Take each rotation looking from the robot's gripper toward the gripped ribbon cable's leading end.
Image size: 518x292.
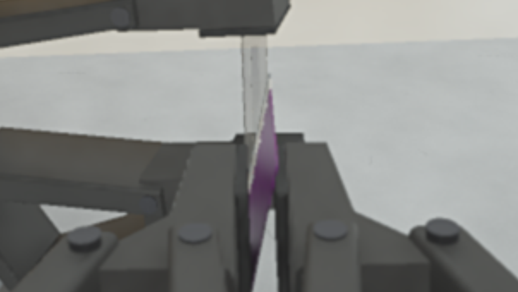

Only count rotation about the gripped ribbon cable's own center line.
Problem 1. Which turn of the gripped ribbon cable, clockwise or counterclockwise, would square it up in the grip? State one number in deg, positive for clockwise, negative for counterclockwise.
-12
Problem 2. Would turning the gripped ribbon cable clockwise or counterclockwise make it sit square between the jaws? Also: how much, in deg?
12° counterclockwise
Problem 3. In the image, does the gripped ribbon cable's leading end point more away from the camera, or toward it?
Away
